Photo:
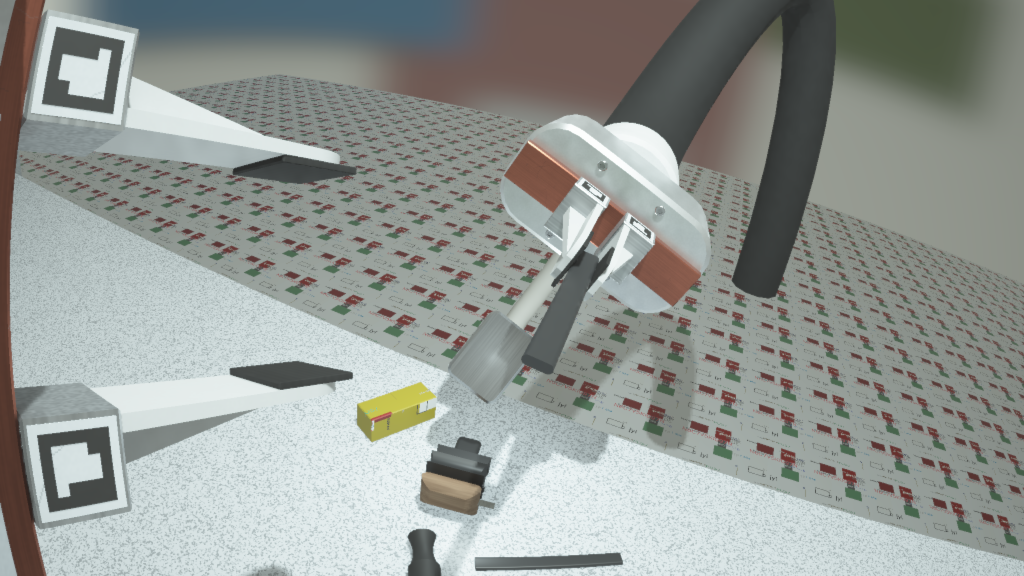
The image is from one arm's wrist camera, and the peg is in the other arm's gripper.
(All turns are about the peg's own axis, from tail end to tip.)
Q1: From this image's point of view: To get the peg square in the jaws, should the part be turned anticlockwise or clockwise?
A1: Clockwise
